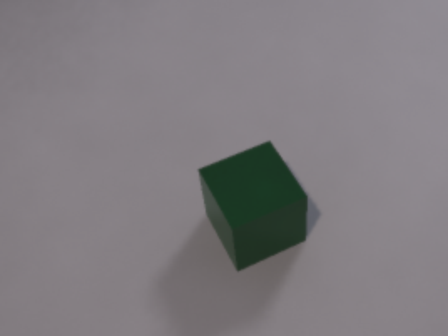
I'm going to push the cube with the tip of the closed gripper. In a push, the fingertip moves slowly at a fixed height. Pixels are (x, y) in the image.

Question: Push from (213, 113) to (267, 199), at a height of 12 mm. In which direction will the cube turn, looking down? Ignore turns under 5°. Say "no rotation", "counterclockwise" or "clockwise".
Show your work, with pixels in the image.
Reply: In the image, it goes mostly down.
The center of mass is at (253, 205).
The push's line passes right of the center of mass.
Pushing down, right of the center of mass, turns it clockwise.
Answer: clockwise
